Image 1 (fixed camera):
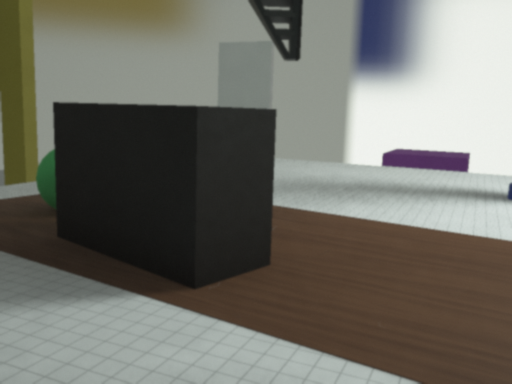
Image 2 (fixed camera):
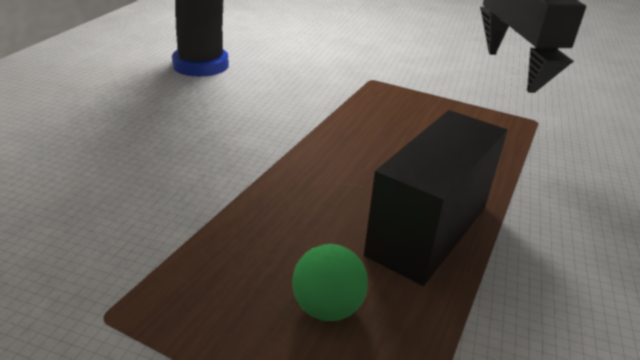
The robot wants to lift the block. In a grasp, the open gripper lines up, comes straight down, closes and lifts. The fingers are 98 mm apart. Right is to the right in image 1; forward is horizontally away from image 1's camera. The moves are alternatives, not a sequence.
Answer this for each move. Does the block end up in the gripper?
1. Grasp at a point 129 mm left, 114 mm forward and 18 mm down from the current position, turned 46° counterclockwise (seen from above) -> No
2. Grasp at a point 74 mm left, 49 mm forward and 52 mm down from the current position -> No
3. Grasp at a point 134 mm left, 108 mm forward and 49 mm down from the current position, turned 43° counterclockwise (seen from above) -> Yes
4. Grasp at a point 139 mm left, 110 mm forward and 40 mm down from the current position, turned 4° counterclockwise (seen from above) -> No
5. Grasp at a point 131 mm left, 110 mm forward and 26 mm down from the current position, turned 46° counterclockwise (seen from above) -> Yes
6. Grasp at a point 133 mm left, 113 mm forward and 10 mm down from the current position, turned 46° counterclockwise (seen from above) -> No
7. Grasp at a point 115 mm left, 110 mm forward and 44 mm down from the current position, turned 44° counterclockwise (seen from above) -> Yes
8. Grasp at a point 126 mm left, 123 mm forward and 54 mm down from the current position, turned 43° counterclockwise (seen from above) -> Yes
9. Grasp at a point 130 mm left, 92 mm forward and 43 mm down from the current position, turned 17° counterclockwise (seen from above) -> No
